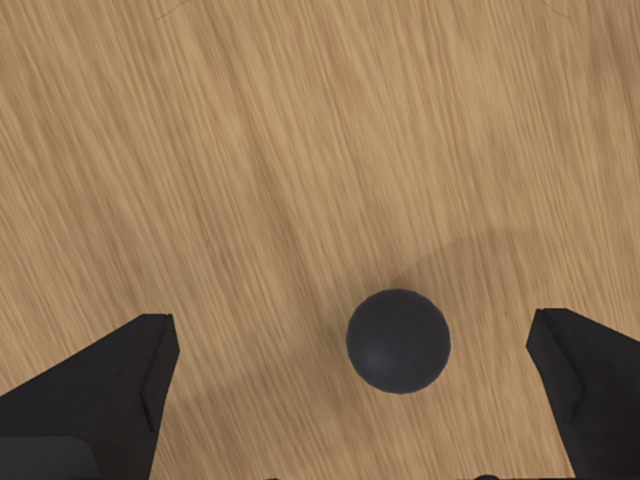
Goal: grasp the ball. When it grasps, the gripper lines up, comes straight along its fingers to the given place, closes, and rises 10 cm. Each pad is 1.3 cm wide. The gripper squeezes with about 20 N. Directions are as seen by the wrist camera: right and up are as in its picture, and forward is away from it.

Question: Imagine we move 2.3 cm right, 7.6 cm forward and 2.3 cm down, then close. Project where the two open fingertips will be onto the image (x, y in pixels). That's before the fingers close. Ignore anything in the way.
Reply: [286, 356] and [509, 352]

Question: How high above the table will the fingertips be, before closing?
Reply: 2.5 cm

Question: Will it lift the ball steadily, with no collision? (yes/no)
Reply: yes

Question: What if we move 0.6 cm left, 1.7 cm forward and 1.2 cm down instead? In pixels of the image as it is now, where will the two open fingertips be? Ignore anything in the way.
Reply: [172, 362] and [484, 357]

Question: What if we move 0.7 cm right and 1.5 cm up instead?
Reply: [202, 273] and [555, 268]

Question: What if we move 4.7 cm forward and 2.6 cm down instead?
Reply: [215, 383] and [474, 379]

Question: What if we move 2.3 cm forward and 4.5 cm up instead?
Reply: [198, 170] and [498, 167]
